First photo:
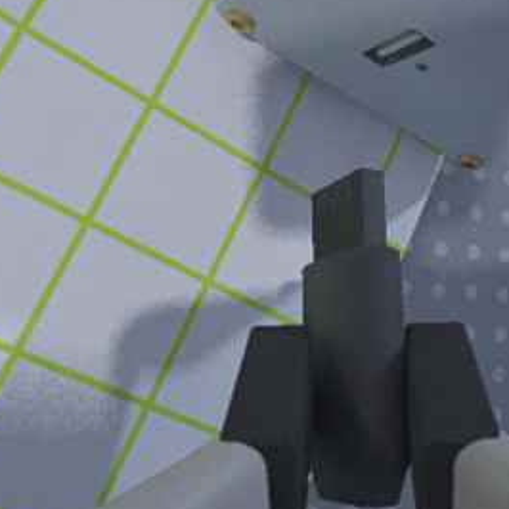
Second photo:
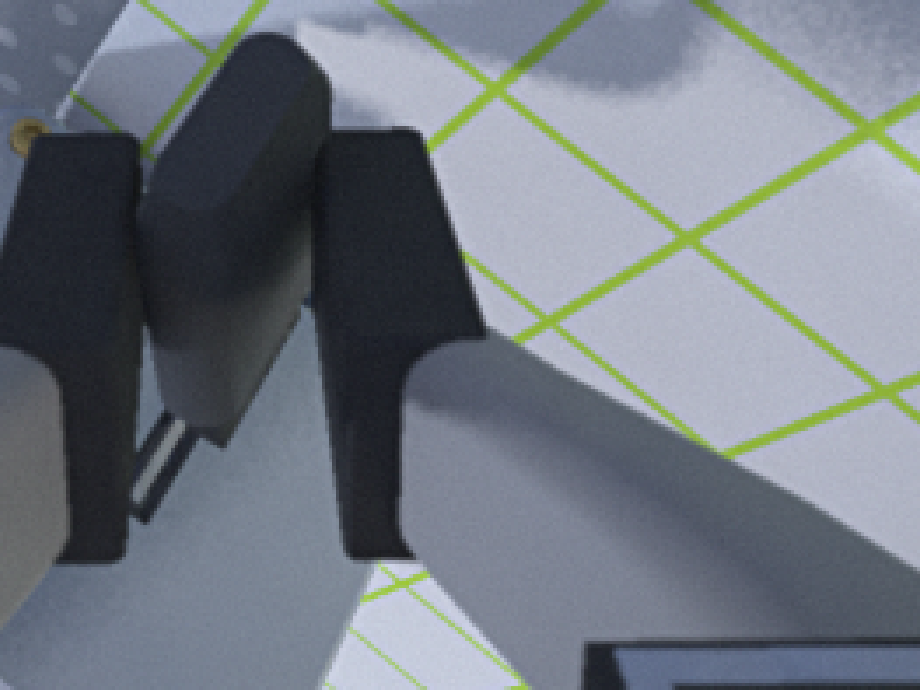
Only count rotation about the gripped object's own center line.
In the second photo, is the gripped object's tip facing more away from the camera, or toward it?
away

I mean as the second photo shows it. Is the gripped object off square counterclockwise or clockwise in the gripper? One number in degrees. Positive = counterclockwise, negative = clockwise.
-31.3

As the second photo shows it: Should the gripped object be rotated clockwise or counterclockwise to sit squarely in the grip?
counterclockwise

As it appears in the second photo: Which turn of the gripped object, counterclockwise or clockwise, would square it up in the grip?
counterclockwise

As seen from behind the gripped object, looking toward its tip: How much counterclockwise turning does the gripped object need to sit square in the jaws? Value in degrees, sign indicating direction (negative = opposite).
+31.3
